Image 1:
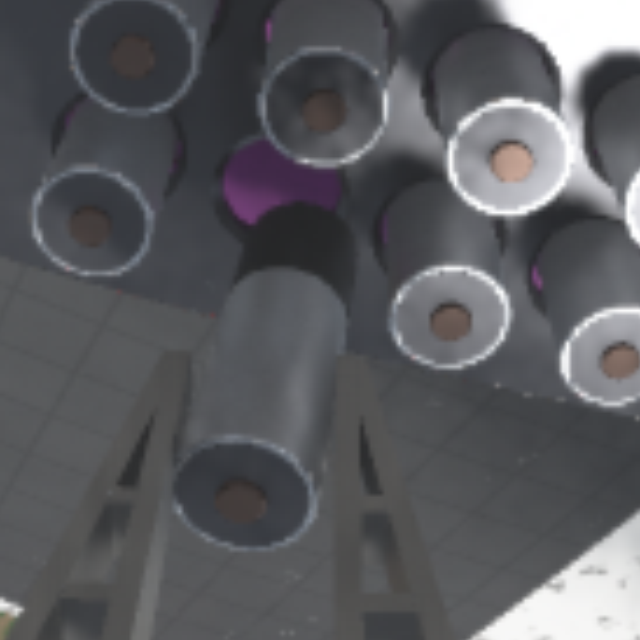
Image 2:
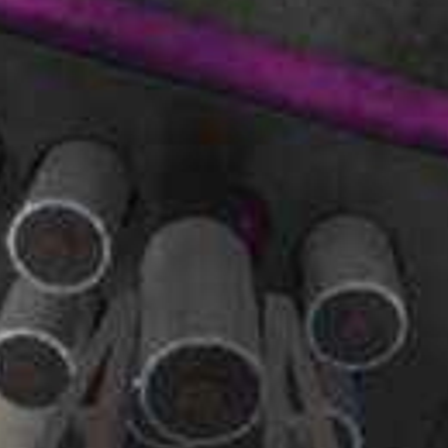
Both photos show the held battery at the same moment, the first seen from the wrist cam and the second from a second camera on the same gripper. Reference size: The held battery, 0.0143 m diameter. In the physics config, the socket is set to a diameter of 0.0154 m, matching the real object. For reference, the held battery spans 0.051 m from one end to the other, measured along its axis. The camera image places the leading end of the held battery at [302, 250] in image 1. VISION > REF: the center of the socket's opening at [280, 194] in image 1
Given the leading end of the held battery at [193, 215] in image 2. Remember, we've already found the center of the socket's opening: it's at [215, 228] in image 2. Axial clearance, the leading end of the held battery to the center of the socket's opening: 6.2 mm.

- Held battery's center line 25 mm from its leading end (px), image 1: [276, 357]
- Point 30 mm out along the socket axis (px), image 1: [268, 314]
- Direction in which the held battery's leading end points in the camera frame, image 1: [0.06, -0.29, 0.96]
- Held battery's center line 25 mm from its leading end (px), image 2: [197, 291]
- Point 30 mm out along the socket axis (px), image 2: [205, 321]
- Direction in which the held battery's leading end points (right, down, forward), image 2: [-0.11, -0.20, 0.97]
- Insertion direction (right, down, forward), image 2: [-0.03, -0.20, 0.98]
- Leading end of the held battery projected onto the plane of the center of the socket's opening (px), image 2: [195, 199]
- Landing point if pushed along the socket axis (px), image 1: [303, 228]
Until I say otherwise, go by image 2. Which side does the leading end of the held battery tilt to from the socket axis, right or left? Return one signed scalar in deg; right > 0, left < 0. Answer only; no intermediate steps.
-5
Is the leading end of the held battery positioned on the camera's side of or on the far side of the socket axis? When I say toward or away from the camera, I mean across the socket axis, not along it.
Camera's side
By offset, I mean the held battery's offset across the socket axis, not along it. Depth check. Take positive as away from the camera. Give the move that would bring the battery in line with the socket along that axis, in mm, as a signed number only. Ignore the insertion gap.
+4.4
